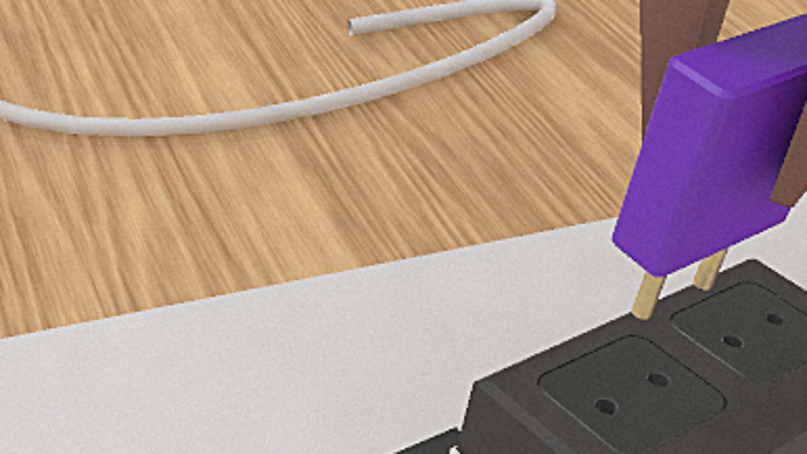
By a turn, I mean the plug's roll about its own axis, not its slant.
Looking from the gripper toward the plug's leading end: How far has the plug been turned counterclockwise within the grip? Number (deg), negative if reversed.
-23
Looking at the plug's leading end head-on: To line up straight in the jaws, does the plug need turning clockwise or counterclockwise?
clockwise
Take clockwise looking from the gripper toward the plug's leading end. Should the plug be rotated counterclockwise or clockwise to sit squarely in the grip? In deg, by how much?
counterclockwise, 23°
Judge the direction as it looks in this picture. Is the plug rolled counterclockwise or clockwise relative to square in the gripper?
clockwise
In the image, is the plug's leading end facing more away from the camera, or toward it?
away
